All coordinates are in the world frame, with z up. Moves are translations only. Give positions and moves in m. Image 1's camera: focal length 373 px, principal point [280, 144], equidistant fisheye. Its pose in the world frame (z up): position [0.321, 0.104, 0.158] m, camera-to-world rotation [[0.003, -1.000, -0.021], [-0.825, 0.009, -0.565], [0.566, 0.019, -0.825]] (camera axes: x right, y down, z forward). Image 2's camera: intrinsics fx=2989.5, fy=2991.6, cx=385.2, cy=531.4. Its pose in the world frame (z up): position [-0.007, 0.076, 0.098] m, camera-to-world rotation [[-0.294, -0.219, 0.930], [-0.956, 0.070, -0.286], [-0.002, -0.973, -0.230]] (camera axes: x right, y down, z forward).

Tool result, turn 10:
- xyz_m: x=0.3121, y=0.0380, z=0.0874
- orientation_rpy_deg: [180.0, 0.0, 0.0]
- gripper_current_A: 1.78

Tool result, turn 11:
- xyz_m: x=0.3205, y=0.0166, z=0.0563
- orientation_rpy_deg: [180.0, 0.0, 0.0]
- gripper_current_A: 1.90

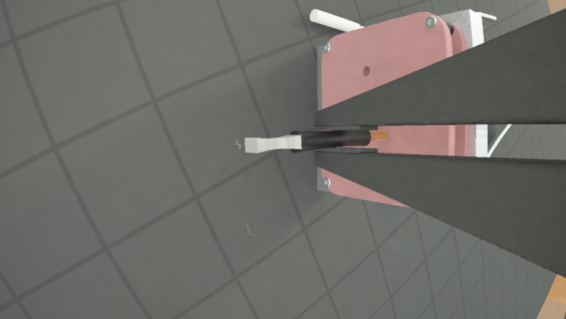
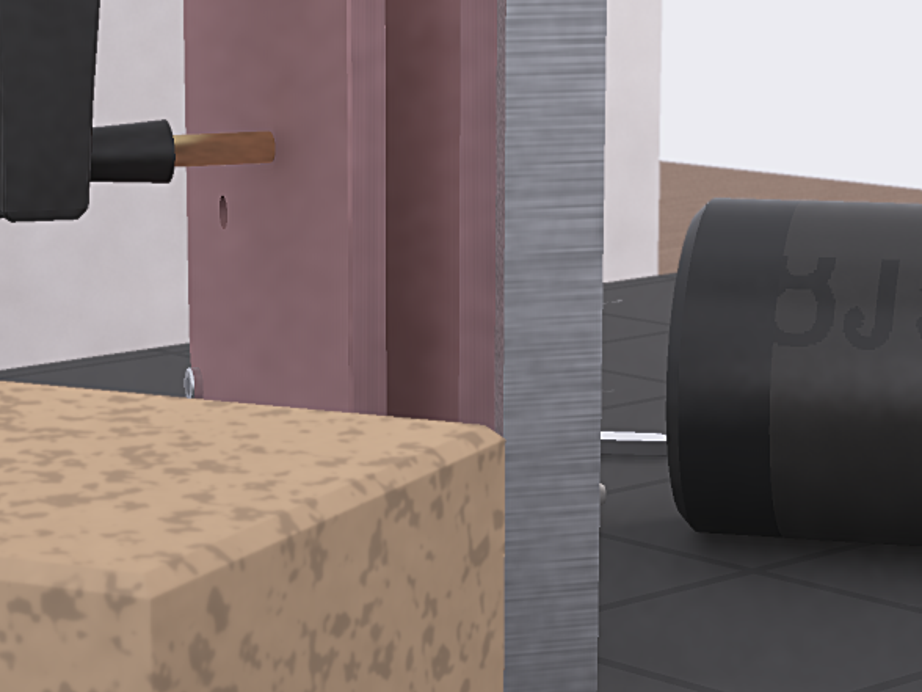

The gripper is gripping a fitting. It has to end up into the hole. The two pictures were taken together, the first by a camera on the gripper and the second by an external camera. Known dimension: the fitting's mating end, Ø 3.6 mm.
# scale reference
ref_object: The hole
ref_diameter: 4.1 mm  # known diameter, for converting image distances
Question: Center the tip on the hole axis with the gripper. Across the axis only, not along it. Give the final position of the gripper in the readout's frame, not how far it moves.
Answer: x=0.3475, y=0.0166, z=0.0456
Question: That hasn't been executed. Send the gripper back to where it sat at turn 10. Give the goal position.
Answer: x=0.3121, y=0.0380, z=0.0874
